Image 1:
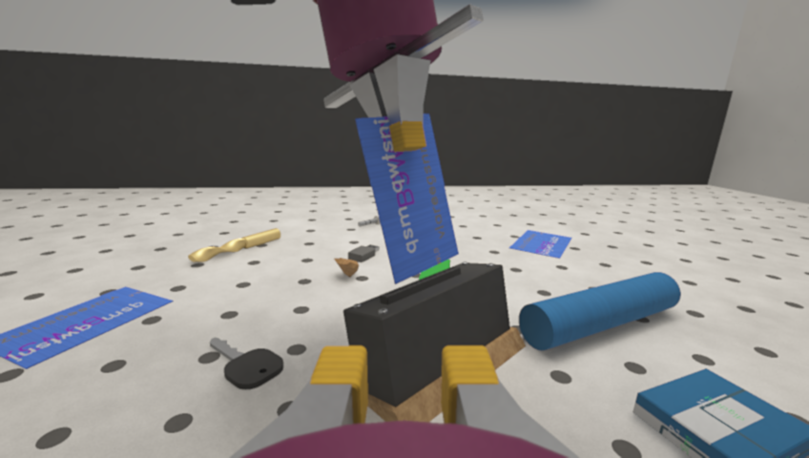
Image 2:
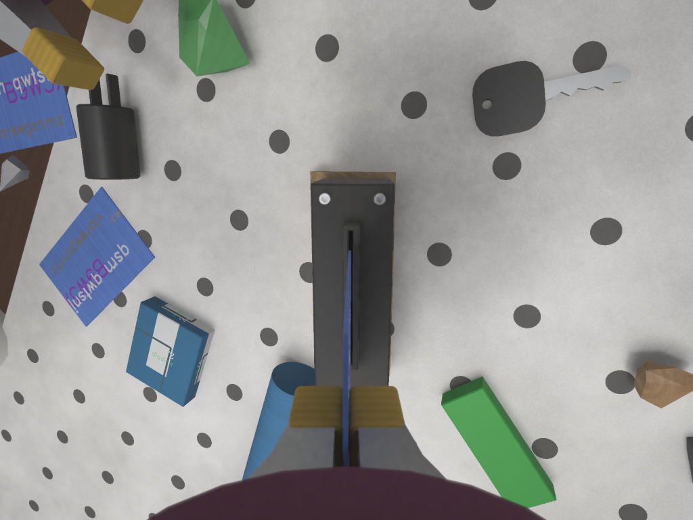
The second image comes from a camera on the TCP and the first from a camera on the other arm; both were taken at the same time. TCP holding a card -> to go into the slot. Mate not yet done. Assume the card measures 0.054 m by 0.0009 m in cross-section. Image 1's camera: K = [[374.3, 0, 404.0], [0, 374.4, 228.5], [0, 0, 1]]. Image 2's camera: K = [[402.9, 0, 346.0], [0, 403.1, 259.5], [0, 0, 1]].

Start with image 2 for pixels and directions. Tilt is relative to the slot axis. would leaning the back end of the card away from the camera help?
yes

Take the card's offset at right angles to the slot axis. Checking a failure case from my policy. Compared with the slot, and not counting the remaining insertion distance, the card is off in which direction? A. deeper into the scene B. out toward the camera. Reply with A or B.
A

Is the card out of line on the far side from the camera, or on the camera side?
On the far side from the camera, 6.2 mm.

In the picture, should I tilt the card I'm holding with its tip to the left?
No

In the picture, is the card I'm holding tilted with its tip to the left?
Yes
